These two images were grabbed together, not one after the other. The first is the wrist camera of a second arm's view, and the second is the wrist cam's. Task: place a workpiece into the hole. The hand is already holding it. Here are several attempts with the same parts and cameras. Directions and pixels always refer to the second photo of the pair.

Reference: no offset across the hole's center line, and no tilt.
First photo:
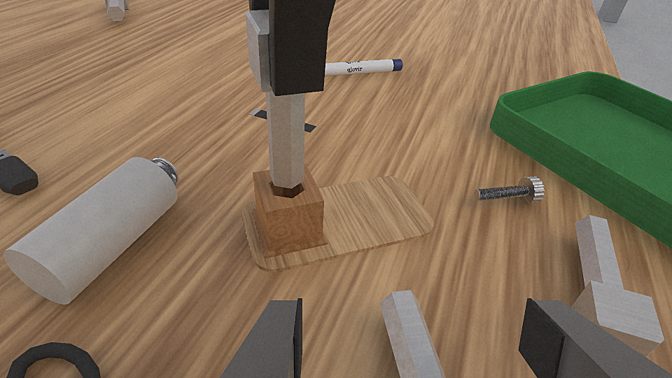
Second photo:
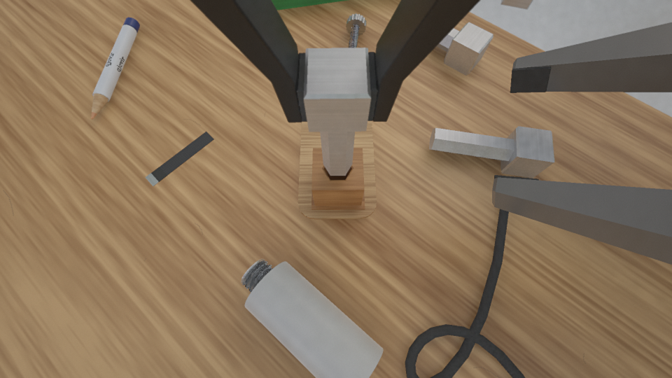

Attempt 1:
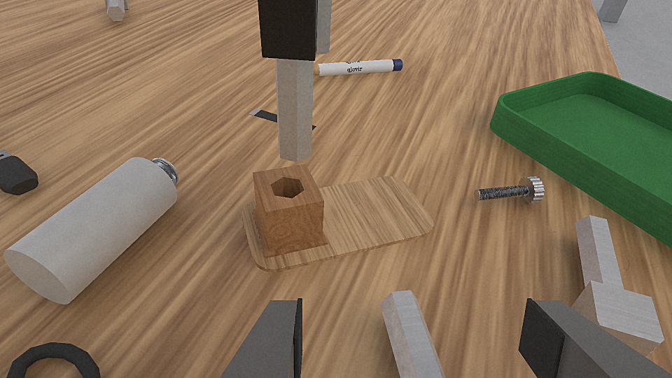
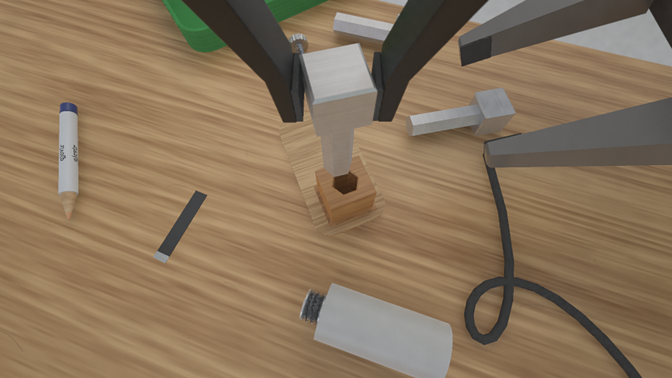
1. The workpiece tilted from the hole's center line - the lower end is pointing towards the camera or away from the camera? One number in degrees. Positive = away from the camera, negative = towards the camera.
0
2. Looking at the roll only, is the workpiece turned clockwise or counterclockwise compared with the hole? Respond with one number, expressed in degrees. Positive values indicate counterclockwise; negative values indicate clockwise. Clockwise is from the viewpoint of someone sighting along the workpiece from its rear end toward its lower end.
-8
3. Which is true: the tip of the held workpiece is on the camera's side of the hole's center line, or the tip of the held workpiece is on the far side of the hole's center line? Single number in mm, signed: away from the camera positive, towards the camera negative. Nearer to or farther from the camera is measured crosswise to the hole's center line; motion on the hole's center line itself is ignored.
+3
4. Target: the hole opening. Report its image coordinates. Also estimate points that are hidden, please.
[345, 181]
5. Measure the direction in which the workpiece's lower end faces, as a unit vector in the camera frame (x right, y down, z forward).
[0.01, 0.38, 0.92]

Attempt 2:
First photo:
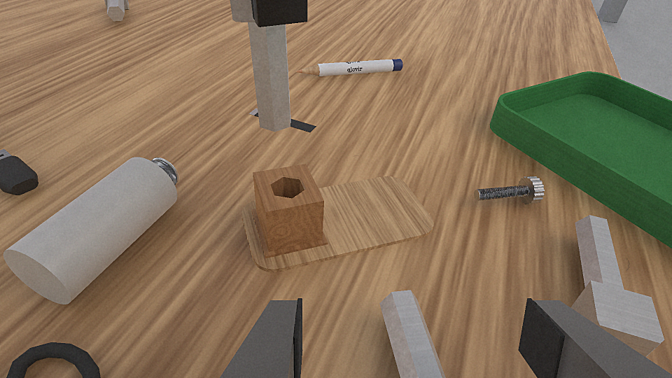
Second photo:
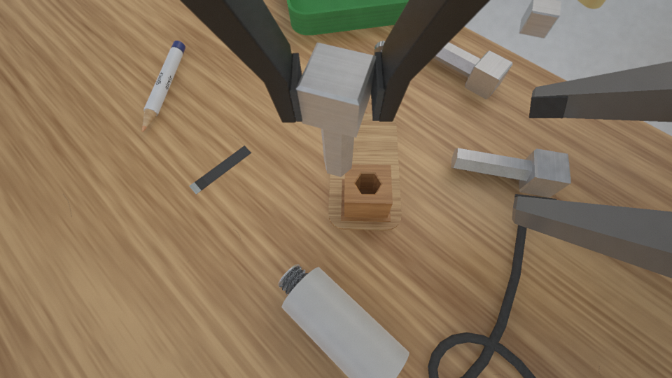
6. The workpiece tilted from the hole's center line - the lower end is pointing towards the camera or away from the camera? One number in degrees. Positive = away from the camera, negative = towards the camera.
+2
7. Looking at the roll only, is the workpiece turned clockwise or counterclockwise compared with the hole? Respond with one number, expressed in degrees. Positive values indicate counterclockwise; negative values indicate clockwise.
-16
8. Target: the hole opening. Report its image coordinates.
[368, 183]
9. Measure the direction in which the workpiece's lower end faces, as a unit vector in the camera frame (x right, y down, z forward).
[0.01, 0.38, 0.92]

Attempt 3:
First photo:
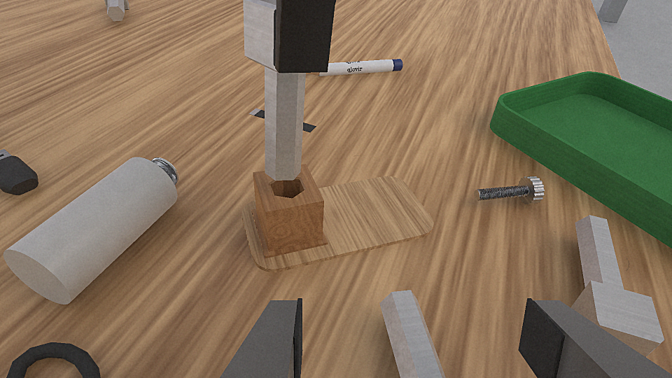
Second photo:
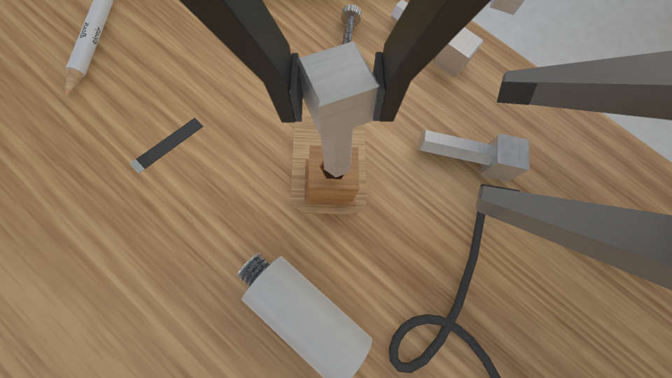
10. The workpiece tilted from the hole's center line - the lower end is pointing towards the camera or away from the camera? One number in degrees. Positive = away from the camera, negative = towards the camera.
-3
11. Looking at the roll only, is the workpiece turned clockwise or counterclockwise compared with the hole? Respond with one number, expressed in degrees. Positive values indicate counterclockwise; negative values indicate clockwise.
+22
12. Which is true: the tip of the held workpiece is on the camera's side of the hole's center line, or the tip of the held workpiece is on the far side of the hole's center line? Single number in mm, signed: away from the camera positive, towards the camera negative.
-2
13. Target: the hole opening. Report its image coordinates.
[334, 167]
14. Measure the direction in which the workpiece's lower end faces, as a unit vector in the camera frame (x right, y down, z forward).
[0.01, 0.38, 0.92]

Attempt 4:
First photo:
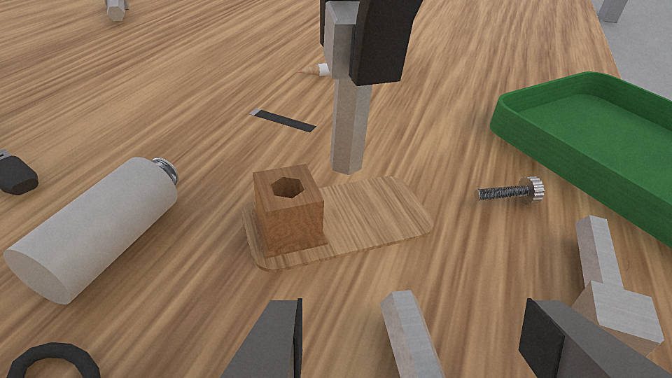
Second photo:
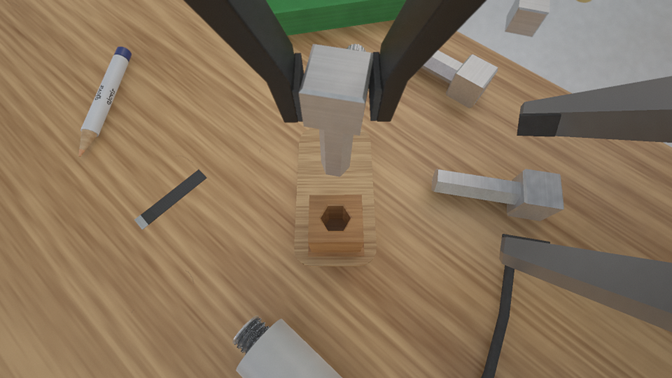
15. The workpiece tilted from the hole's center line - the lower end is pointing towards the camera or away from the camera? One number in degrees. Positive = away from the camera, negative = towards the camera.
0
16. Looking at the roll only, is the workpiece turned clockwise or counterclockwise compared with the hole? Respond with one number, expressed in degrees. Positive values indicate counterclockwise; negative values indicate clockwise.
-11
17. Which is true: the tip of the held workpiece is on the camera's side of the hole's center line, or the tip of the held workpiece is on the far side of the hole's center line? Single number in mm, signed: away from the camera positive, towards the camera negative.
+26
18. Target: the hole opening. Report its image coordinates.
[335, 217]
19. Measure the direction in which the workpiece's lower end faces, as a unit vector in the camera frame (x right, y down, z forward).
[-0.01, 0.39, 0.92]
